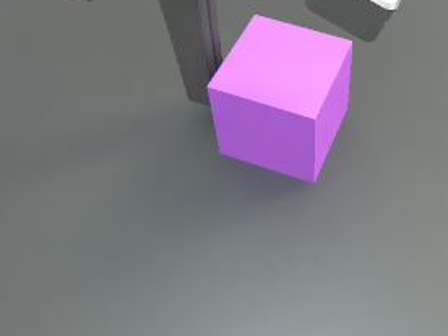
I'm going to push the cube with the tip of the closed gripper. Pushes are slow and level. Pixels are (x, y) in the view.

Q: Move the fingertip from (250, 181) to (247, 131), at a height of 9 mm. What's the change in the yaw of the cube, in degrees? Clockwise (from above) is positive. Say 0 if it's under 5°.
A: 17
